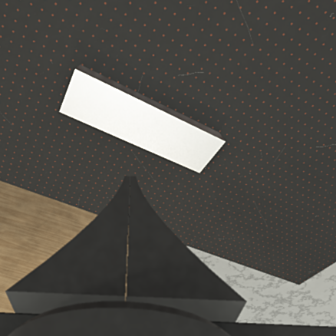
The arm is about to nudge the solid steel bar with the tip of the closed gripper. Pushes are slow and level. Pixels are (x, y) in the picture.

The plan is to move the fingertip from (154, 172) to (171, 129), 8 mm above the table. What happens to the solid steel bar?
It slides, and turns counterclockwise by about 20° (seen from above).
